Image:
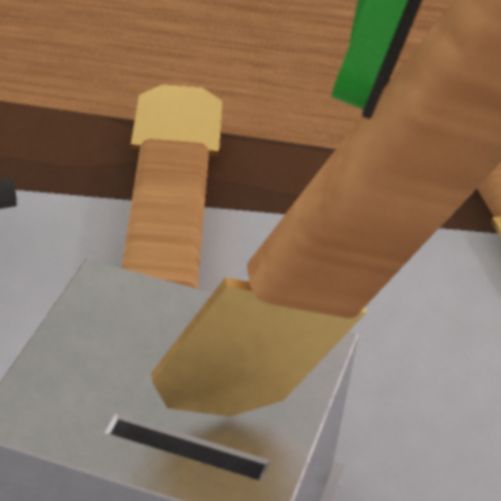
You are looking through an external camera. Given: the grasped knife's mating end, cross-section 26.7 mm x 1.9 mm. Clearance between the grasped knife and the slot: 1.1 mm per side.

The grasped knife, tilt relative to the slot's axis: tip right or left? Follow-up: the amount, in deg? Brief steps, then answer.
Tip at (198, 410)
50 mm back along its center line: (342, 243)
If it were straight, that would be at (217, 188)
The difference has a component of 129.1 px right
At about 6.46 px/mm, that's 129.1 / 6.46 = 20.0 mm
Its top leans asin(20.0 / 50) = 24° that way, so its tip points left
Answer: 24° left
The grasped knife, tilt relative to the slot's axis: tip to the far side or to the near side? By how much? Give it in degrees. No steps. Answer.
7° to the far side
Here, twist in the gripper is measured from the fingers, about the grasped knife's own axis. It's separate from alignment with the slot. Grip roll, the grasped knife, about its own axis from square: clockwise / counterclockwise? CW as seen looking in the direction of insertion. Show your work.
Across its tip, its midline runs from (166, 406) to (229, 414)
Square in the fingers, that would run from (169, 390) to (228, 429)
So it's rolled about 32° counterclockwise
Answer: counterclockwise
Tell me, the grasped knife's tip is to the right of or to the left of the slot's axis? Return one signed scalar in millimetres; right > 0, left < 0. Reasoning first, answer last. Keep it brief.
Tip at (198, 410), slot at (187, 446)
Gap along the axis ≈ 3.2 mm
Pushed straight in, it lands at (197, 422)
Its miss has a component of 8.6 px right
Scale that way ≈ 5.46 px/mm
Offset = 8.6 / 5.46 = 1.6 mm
Answer: 1.6
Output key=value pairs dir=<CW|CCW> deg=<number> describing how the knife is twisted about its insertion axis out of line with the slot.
dir=CCW deg=32
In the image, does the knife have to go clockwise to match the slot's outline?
Yes.
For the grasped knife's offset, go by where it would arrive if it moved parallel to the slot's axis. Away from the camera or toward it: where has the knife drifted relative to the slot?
Away from it
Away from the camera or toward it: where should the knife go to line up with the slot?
Toward it
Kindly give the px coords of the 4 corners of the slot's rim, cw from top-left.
(117, 416), (266, 461), (259, 478), (109, 431)
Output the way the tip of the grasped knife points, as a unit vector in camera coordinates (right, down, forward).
[-0.44, 0.56, 0.70]
